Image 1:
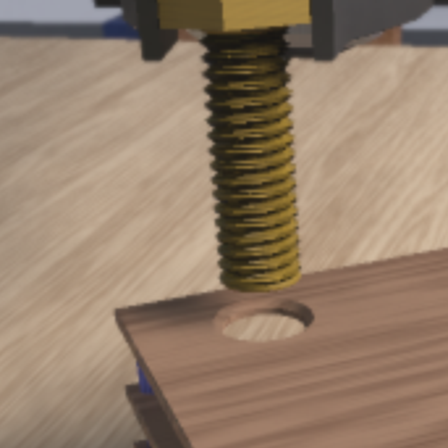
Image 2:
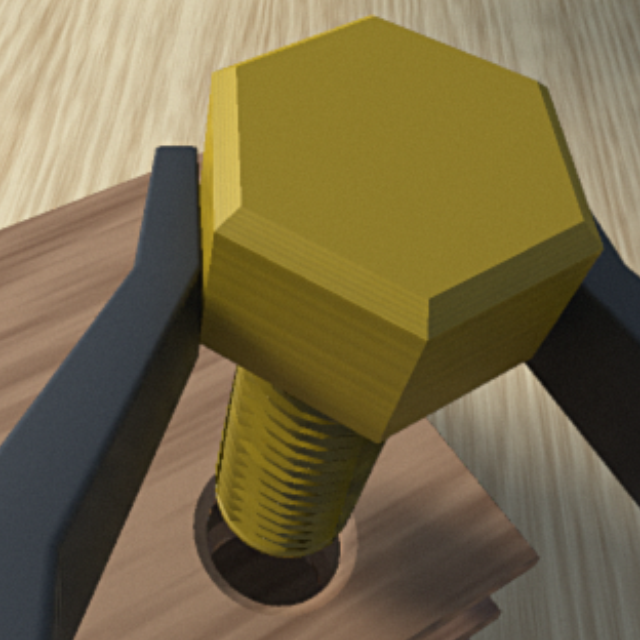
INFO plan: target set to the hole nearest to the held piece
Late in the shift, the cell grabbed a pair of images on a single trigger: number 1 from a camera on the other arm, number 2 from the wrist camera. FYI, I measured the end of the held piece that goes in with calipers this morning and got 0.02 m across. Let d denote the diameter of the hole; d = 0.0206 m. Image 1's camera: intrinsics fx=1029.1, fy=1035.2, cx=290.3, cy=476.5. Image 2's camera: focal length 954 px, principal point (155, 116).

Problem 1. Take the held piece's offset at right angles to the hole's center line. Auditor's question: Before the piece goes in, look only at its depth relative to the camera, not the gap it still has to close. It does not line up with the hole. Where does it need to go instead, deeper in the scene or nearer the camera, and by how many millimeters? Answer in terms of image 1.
Deeper in the scene, 1.2 mm
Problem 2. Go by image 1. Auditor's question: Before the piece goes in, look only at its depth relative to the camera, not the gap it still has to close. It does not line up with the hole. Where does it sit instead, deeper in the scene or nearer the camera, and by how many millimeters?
Nearer the camera, 1.2 mm
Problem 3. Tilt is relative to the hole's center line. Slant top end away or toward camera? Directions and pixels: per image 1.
toward
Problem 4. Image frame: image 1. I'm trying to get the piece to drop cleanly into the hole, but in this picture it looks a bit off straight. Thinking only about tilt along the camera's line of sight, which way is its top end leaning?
Away from the camera
